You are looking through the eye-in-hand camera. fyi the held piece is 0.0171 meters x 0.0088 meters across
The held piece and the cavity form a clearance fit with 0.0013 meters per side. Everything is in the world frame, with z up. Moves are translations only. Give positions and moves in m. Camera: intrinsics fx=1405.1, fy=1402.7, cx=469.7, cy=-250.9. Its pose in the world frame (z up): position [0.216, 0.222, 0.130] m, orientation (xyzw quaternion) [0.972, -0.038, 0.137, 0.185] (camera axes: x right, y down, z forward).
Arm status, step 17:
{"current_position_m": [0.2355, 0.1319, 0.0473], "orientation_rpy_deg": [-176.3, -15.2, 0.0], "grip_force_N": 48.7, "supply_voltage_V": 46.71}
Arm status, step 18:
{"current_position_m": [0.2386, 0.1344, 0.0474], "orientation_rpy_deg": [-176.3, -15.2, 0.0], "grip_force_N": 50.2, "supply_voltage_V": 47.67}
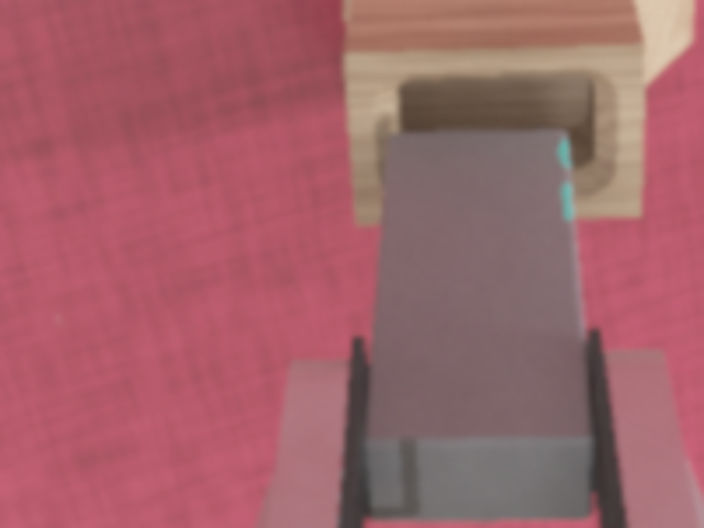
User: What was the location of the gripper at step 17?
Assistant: [0.2355, 0.1319, 0.0473]
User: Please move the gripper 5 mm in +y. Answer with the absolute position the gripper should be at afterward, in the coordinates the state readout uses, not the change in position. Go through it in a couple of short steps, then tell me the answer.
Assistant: Now at [0.2386, 0.1344, 0.0474]
Move by [0.0000, 0.0050, 0.0000]
x: 0.2386 + 0.0000 = 0.2386
y: 0.1344 + 0.0050 = 0.1394
z: 0.0474 + 0.0000 = 0.0474
Answer: [0.2386, 0.1394, 0.0474]
